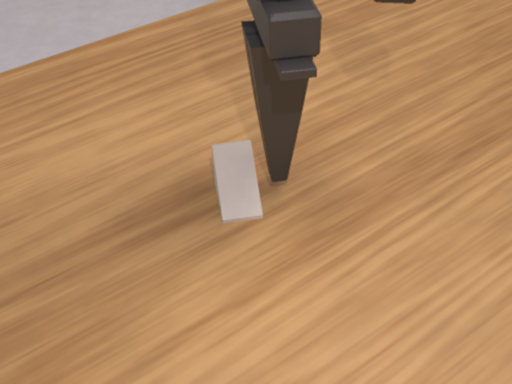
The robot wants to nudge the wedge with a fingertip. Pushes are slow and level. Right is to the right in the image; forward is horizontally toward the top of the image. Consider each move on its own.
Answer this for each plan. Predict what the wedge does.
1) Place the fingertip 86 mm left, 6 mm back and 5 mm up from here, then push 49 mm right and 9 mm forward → It slides, and turns clockwise by about 15° (seen from above).
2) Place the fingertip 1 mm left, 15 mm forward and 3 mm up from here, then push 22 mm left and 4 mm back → It slides, and turns counterclockwise by about 15° (seen from above).
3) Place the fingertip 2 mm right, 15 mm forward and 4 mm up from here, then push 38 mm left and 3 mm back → It slides, and turns counterclockwise by about 40° (seen from above).
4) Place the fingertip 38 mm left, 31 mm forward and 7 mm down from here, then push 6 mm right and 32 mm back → It slides along with almost no turn.
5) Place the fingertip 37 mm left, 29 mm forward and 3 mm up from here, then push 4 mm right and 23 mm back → It slides along with almost no turn.
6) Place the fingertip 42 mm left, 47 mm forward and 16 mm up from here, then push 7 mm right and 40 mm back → It slides along with almost no turn.
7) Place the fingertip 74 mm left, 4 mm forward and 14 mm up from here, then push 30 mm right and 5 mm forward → It slides, and turns clockwise by about 20° (seen from above).
